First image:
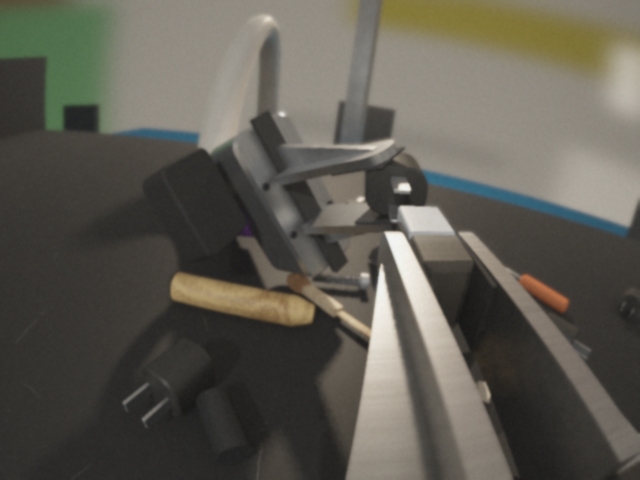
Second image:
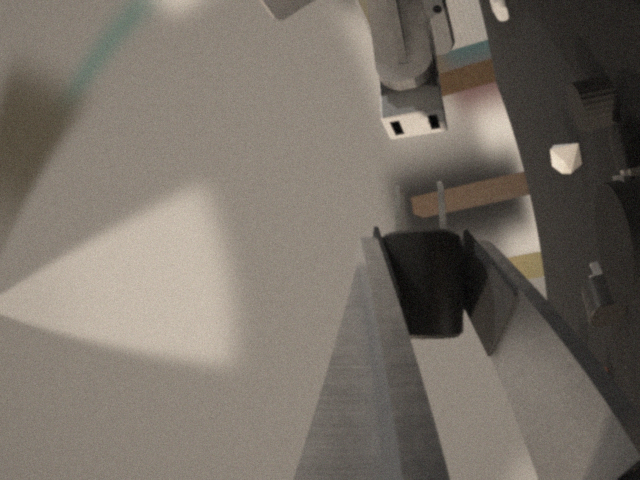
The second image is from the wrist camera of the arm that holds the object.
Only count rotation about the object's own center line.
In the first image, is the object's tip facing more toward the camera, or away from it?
Toward
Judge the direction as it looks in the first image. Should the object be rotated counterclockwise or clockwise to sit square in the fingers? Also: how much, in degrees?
27 degrees counterclockwise
